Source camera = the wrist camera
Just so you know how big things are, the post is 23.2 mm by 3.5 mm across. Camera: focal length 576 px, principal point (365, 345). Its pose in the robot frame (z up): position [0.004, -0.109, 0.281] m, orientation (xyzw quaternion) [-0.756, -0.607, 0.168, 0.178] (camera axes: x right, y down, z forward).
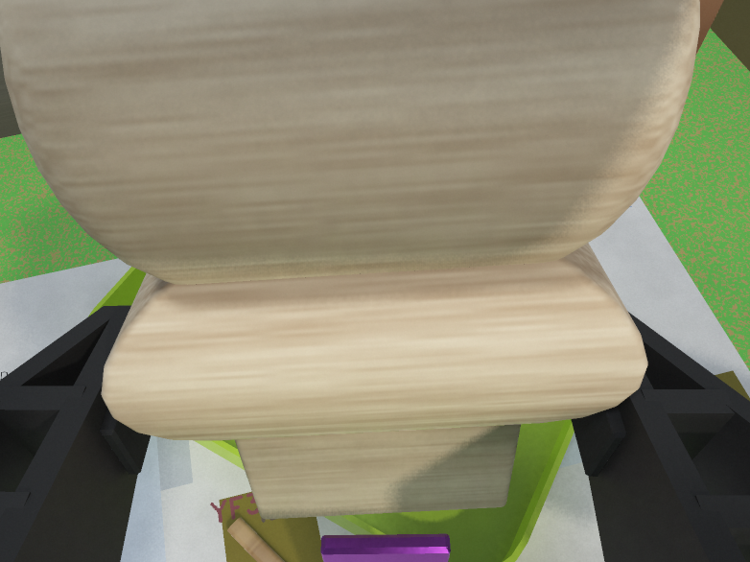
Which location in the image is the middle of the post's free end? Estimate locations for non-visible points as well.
(385, 542)
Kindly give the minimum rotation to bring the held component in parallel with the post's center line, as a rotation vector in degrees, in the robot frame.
[1, 9, 0]
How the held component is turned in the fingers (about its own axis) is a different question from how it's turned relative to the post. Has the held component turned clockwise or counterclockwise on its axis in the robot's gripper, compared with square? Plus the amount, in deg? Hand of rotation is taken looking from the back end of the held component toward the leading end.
1° counterclockwise
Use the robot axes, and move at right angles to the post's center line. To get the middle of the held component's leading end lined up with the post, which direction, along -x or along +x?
+x
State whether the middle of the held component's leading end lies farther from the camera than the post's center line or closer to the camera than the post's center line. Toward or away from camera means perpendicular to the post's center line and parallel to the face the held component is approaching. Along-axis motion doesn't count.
farther
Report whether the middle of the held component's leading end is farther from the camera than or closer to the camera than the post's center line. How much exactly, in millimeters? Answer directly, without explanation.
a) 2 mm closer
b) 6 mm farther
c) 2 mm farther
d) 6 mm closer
c
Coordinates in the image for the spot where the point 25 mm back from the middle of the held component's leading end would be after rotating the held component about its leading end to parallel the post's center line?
(376, 370)
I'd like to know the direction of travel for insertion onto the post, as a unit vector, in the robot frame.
[0.18, -0.04, -0.98]
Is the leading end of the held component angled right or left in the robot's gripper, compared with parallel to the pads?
right
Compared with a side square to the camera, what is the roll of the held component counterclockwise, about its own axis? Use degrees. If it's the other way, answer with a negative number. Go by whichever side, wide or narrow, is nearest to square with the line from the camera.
-1
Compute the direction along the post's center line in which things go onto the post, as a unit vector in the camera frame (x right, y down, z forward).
[0.04, 0.62, 0.78]
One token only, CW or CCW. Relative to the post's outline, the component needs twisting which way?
CW
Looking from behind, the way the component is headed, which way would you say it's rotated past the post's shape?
Counterclockwise.
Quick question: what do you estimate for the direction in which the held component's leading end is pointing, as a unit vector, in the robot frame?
[0.33, -0.05, -0.94]
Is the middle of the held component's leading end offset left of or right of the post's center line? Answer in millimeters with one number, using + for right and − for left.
0
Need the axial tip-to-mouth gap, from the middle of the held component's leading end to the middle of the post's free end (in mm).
25
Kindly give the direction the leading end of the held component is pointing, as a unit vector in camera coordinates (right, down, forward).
[0.06, 0.74, 0.67]
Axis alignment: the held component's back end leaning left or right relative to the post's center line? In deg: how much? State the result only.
1° left
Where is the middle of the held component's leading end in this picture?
(380, 470)
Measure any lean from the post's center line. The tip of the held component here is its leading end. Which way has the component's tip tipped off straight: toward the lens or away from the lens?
Toward the lens, by 9°.
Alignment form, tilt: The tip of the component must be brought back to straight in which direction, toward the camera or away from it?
The tip must be brought back 9° away from the camera.
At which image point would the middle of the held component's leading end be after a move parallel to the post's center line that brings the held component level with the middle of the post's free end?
(383, 531)
